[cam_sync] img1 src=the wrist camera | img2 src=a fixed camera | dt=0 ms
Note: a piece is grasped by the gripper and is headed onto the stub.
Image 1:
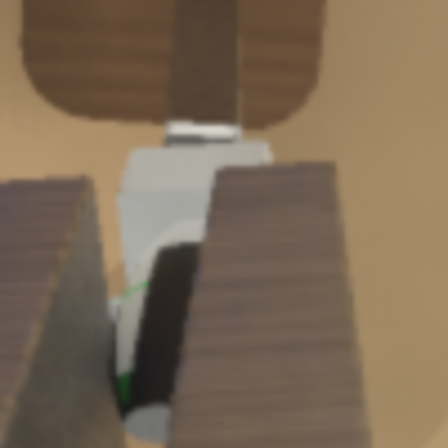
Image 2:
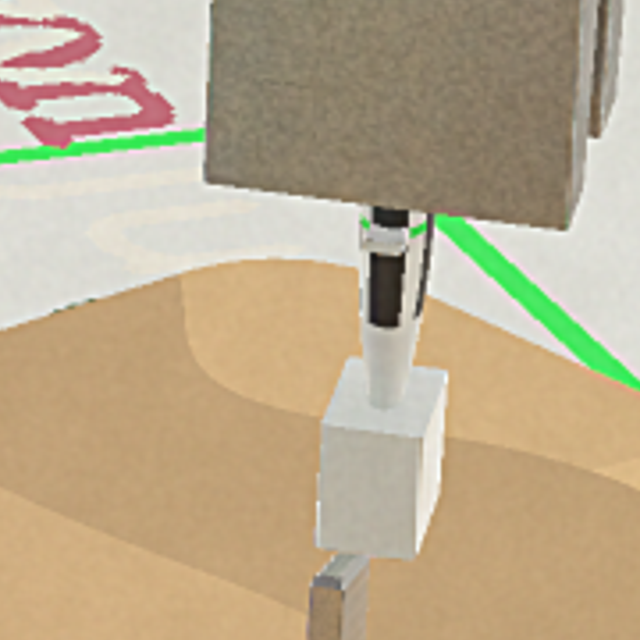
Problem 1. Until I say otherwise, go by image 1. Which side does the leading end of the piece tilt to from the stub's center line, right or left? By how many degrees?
Right, 3 degrees
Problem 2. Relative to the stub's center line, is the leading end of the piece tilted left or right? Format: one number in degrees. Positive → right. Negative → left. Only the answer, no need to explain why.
3
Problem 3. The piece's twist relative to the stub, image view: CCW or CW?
CCW
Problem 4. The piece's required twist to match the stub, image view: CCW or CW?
CW
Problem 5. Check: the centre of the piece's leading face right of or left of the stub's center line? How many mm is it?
Right, 0.1 mm
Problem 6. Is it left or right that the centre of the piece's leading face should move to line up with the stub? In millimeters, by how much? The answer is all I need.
Left, 0.1 mm
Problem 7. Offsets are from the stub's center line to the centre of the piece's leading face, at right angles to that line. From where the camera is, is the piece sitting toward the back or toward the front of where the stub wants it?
back
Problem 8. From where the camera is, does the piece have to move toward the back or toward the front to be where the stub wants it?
front
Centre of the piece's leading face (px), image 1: x=203, y=188
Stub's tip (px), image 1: x=203, y=143
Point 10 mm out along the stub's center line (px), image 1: x=202, y=186
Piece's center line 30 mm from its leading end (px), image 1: x=169, y=363
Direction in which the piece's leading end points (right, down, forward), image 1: [-0.03, -0.39, 0.92]
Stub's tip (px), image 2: x=340, y=563
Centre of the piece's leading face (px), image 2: x=377, y=522
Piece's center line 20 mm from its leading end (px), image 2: x=395, y=247
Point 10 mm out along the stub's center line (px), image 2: x=347, y=422
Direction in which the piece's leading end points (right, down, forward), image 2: [-0.05, 0.90, 0.43]
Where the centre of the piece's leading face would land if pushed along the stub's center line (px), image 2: x=374, y=568
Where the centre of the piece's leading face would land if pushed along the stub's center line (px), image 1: x=204, y=174
